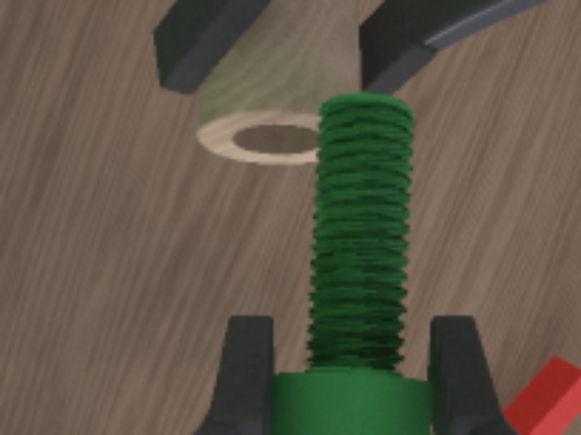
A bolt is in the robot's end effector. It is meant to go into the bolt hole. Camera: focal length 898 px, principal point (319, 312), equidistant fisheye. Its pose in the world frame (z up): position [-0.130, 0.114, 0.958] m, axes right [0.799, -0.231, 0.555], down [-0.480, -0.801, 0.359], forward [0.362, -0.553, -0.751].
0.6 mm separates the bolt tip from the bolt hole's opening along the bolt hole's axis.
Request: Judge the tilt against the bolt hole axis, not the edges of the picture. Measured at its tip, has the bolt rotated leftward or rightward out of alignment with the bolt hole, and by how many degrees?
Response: Rightward, 3°
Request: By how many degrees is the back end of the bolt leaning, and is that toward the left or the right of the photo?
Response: 3°, toward the left.
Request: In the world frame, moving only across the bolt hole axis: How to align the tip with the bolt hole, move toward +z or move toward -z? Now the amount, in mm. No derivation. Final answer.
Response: 20.5 mm -z
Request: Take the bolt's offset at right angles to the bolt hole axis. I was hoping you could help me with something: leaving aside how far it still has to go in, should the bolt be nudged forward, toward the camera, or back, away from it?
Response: back
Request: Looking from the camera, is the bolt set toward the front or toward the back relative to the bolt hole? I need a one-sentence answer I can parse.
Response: It is set toward the front.
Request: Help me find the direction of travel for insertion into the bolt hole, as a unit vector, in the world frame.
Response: [0.53, 0.72, -0.46]
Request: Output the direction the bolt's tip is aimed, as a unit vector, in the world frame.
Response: [0.57, 0.69, -0.43]
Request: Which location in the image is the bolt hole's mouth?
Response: (278, 140)
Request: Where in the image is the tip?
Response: (367, 109)
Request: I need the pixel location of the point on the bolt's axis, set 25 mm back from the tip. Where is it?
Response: (359, 257)
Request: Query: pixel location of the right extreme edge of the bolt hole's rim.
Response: (325, 140)
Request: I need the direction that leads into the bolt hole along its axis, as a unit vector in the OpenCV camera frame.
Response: [0.00, -0.99, 0.14]
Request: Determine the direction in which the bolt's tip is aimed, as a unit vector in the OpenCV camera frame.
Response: [0.06, -0.99, 0.15]
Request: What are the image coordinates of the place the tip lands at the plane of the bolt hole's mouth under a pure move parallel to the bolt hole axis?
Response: (367, 106)
